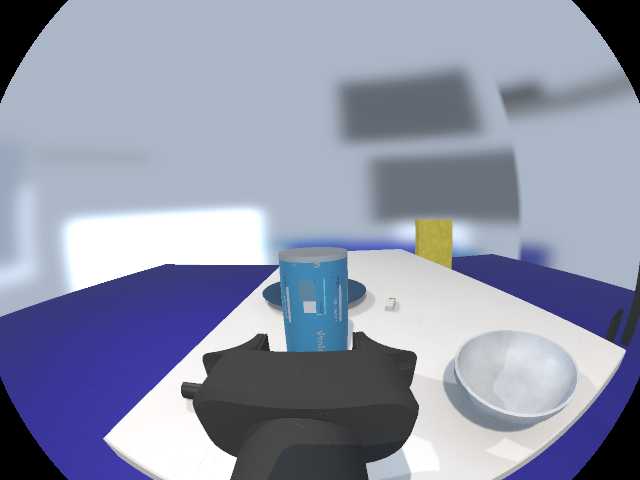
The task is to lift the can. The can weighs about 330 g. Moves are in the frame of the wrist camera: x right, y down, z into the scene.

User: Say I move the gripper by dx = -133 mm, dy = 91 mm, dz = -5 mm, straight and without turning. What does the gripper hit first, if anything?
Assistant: The table

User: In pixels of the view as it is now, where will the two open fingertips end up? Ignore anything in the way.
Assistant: (160, 397) and (208, 412)

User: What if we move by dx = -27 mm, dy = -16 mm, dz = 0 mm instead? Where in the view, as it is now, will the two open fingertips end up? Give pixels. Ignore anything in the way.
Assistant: (234, 321) and (316, 323)

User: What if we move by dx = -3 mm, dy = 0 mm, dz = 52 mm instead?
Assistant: (277, 319) and (341, 318)
